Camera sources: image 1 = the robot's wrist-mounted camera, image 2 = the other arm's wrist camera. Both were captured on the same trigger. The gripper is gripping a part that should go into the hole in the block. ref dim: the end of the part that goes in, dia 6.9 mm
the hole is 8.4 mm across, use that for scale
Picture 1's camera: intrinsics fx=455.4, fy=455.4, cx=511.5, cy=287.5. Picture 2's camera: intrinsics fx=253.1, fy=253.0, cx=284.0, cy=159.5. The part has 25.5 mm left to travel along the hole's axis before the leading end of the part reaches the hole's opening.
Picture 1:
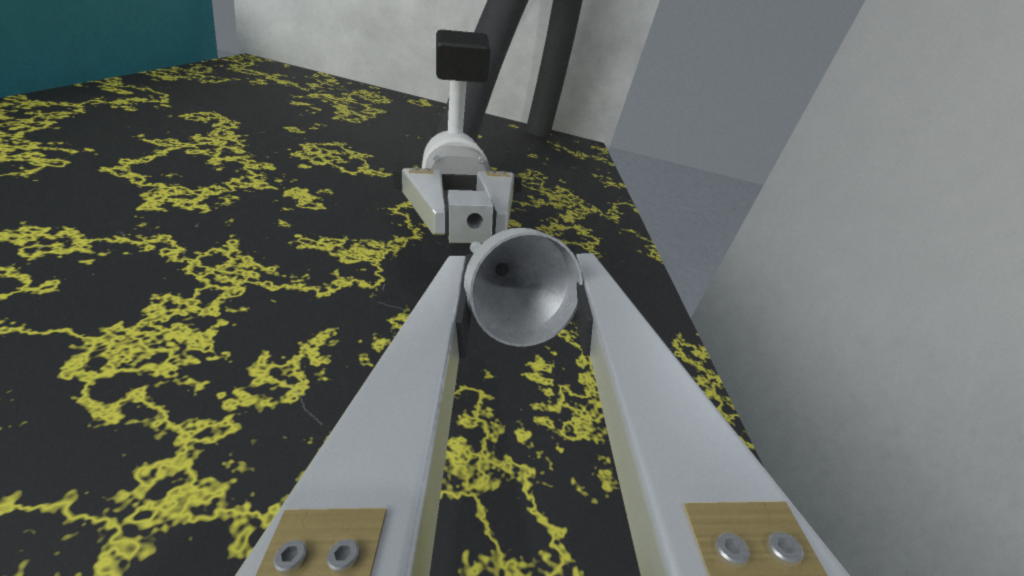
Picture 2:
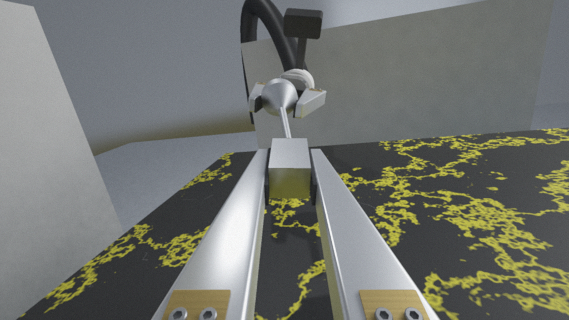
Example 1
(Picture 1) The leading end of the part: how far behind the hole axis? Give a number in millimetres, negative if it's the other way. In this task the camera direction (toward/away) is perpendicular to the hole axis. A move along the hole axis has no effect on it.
+5.5
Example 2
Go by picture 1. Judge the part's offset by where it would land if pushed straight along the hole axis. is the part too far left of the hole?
yes
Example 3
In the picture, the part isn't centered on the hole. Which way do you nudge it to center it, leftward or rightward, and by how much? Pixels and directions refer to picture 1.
Rightward, 2.5 mm
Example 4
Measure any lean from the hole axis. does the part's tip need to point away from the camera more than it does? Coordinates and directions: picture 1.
no
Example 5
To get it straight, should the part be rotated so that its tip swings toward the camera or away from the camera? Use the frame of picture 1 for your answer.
Toward the camera
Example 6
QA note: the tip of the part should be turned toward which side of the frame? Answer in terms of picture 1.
Right
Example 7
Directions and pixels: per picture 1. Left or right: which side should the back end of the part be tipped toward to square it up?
Left
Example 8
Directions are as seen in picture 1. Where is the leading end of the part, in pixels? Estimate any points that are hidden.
[475, 247]
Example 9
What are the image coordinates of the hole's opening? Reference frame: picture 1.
[474, 220]
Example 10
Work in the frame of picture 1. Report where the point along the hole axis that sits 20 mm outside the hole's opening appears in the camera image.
[477, 231]
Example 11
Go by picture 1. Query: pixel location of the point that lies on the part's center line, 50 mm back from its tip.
[502, 270]
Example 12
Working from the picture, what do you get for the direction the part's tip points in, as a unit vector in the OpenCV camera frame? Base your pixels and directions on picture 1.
[-0.27, -0.25, 0.93]
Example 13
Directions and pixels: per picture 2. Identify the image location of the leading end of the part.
[288, 140]
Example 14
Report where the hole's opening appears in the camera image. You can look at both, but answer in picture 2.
[286, 149]
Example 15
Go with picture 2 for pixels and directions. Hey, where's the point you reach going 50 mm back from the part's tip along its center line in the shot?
[281, 109]
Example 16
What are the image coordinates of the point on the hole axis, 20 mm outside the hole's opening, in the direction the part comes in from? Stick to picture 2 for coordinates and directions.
[286, 136]
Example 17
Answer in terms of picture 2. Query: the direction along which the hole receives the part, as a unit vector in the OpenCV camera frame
[-0.02, 0.50, -0.87]
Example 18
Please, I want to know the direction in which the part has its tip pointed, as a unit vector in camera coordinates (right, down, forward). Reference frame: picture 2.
[0.11, 0.62, -0.77]
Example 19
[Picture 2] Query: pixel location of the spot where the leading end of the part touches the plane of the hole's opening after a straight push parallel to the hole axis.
[288, 157]
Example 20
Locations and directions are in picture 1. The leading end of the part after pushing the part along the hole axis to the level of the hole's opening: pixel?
[472, 232]
